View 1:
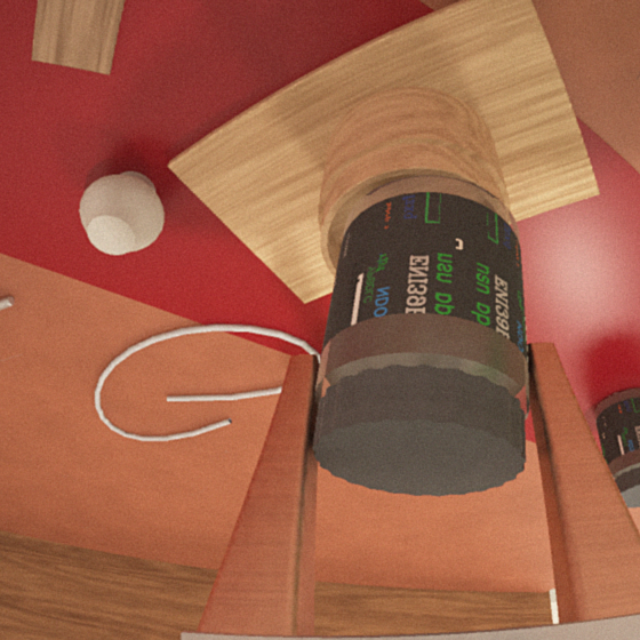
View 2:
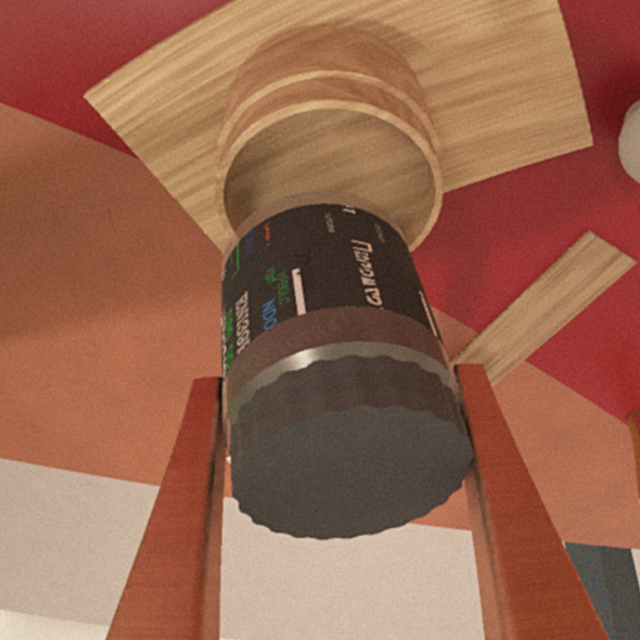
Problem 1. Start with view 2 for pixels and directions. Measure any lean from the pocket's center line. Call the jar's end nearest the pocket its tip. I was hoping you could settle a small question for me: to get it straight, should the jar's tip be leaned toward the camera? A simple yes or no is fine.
Yes
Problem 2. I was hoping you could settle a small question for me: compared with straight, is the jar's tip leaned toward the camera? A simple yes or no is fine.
No
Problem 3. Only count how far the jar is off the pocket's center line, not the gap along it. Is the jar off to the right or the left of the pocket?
It's off to the left.
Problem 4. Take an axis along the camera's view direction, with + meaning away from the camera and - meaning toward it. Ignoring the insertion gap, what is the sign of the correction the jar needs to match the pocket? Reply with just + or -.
-
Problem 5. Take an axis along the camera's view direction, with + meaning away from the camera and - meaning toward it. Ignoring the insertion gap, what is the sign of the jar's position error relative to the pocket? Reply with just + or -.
+
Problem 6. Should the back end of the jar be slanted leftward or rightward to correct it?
It should be slanted leftward.
